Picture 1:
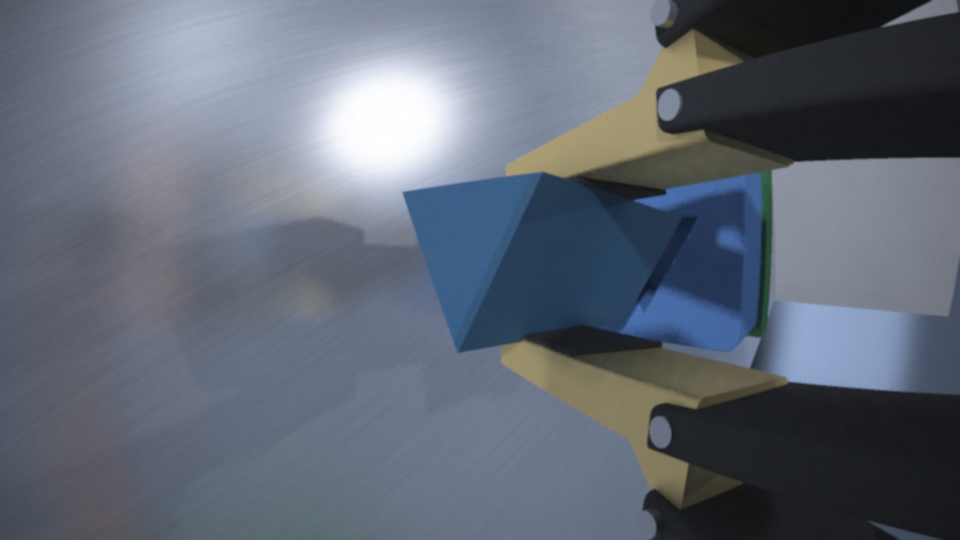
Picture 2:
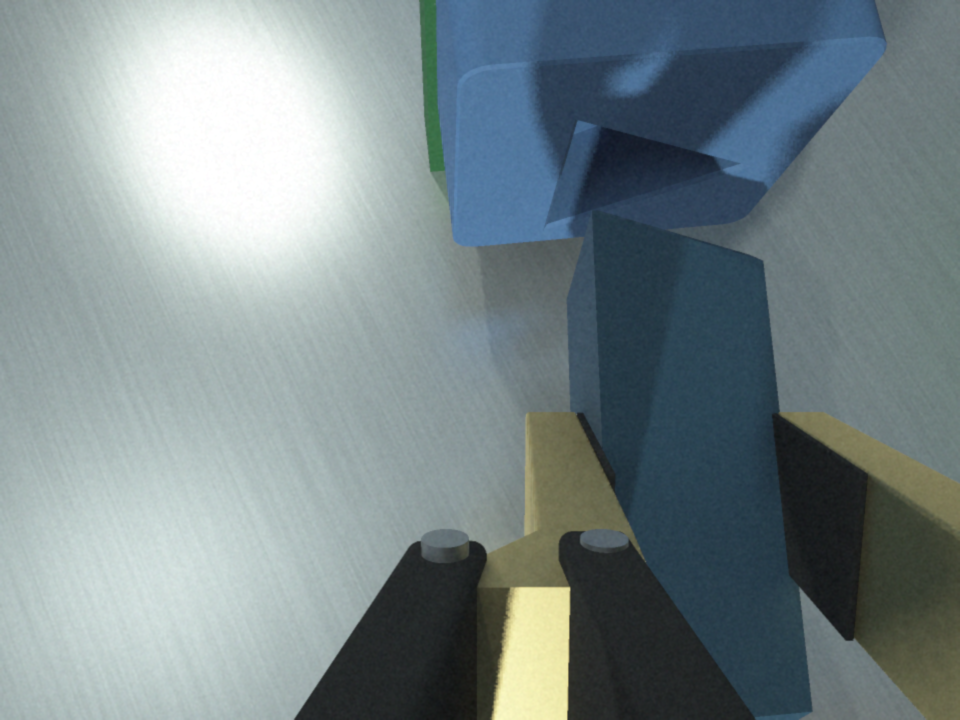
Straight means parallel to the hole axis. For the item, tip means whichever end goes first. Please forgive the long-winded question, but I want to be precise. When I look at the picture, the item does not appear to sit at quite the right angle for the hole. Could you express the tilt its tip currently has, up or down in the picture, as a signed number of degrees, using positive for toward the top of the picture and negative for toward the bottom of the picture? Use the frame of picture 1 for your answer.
-6.1°
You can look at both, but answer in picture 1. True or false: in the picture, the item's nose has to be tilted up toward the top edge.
True
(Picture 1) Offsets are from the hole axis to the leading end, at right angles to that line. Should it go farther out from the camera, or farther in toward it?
Farther out from the camera, 1.3 mm.
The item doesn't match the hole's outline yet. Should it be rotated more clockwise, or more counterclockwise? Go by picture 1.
It should be rotated more clockwise.
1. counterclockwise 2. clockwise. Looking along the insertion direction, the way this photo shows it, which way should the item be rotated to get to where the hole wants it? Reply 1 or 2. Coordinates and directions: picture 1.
2
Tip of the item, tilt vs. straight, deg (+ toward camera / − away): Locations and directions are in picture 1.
-3.1°
